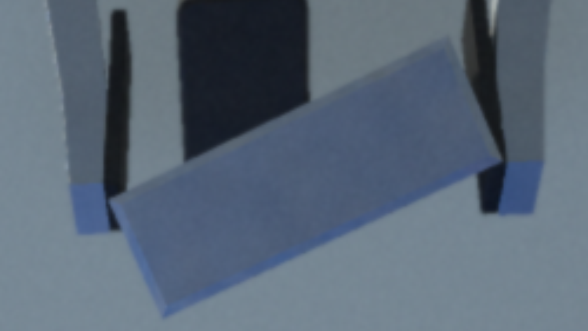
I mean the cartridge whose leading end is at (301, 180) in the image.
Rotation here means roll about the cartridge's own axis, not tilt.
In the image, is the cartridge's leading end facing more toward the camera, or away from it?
toward

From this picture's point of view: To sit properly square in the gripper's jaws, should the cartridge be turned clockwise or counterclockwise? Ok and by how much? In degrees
clockwise, 22.8°

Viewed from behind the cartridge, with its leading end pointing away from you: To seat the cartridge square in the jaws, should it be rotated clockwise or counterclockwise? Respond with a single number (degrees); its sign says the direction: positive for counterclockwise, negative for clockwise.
22.8

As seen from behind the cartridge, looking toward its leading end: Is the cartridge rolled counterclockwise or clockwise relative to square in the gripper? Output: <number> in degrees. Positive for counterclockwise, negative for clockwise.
-22.8
